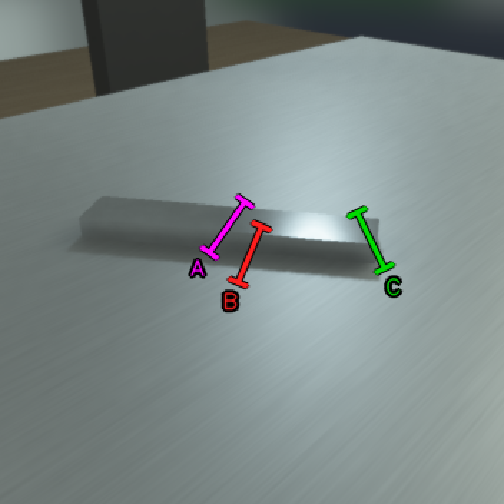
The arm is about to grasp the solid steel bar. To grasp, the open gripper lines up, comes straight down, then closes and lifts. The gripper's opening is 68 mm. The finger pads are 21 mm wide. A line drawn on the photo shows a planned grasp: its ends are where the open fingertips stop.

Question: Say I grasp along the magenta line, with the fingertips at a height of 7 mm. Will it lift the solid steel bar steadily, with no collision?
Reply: Yes
